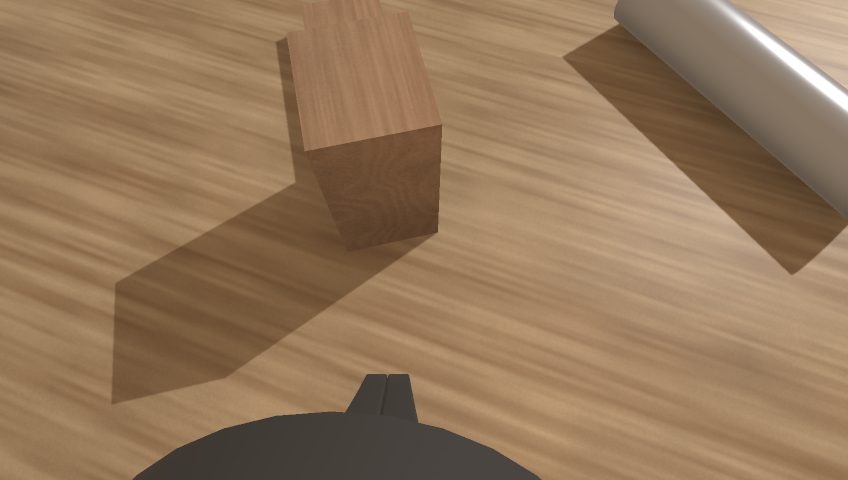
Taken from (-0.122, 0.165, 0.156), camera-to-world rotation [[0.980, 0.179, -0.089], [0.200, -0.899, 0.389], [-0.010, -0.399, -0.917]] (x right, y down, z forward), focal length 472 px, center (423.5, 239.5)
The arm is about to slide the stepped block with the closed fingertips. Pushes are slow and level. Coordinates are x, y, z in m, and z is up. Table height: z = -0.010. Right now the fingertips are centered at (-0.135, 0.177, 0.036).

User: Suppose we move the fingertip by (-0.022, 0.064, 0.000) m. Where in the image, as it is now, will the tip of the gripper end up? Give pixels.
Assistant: (366, 149)

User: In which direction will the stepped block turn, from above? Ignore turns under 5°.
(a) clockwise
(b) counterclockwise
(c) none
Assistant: c

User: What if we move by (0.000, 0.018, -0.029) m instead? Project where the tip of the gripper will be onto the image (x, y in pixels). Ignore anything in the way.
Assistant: (408, 335)

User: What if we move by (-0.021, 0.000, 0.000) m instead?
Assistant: (306, 364)

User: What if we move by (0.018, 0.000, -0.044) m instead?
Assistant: (453, 410)

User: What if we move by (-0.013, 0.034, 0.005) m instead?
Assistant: (366, 239)

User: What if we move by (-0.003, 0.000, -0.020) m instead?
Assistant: (384, 388)

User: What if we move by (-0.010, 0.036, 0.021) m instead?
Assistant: (374, 208)

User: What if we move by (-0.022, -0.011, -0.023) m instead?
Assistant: (311, 416)
